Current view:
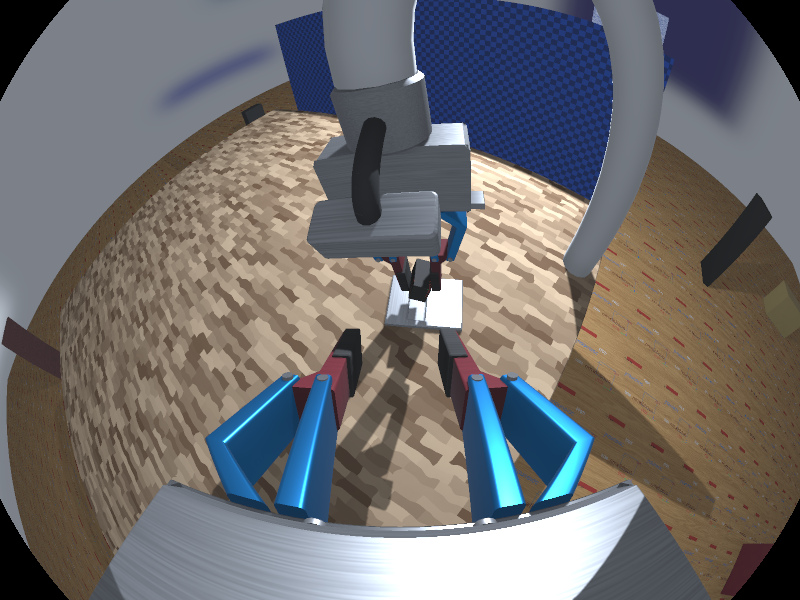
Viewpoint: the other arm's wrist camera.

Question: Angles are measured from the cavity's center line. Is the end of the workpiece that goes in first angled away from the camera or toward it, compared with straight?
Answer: toward
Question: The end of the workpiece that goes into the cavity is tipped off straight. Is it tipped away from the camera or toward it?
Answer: toward
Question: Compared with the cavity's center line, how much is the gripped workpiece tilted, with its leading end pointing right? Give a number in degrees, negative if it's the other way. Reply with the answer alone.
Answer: -16.6
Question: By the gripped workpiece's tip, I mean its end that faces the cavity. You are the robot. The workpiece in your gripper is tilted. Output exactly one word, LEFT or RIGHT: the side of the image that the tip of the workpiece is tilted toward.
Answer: LEFT
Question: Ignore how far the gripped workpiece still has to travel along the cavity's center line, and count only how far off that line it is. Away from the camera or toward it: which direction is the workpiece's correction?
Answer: Toward the camera.
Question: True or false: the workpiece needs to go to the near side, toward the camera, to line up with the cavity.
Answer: True
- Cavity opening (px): (417,303)
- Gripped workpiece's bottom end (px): (418,286)
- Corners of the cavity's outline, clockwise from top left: (411,288), (427,289), (424,320), (407,318)
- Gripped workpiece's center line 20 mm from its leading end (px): (422,275)
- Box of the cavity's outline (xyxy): [407, 288, 427, 320]
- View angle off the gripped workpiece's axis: 42.5°
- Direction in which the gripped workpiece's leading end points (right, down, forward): [-0.23, 0.58, 0.78]
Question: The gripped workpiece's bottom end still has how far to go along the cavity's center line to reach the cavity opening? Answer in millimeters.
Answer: Hard to tell from this far: roughly 16 to 52 mm. A closer look would settle it.
